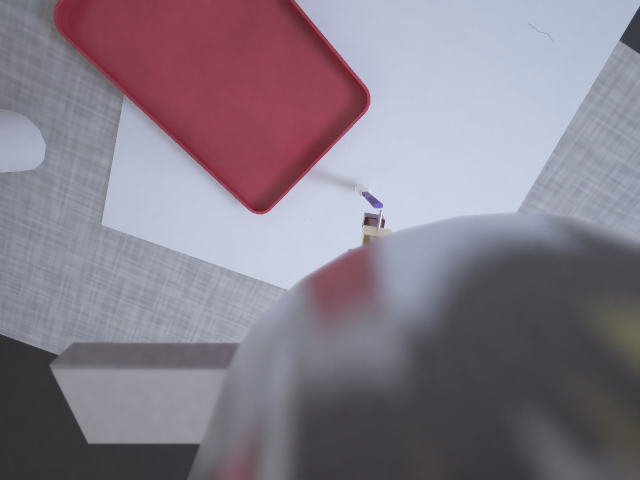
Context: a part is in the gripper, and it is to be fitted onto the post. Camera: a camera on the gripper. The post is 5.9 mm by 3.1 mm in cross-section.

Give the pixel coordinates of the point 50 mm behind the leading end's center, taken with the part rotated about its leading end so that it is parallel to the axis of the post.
(389, 244)
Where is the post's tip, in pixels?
(378, 205)
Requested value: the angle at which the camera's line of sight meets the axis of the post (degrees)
14.6 deg
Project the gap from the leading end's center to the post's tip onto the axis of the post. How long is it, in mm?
Unclear from nearly end-on: probably 0 to 7 mm. A look from the side would help.
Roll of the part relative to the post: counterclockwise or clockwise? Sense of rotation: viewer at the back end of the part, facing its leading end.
Clockwise
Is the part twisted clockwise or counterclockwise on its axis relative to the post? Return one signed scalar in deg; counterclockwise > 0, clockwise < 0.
-10.4
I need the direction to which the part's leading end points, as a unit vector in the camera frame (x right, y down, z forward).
[0.11, -0.25, 0.96]
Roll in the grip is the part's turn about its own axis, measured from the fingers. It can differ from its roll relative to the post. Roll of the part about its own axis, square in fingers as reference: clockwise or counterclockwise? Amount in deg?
Clockwise, 7.0 deg
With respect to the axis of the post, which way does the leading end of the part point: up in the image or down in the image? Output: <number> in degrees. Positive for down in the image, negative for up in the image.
+3.1
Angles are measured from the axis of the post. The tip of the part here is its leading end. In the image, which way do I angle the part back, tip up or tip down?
Tip up
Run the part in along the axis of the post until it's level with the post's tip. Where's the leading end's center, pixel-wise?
(371, 219)
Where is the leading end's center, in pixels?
(372, 220)
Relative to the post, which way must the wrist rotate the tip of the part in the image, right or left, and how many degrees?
Left, 7.0 degrees
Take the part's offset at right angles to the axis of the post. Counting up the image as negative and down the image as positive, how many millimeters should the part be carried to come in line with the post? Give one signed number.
-8.6 mm
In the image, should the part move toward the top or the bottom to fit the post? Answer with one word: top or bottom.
top
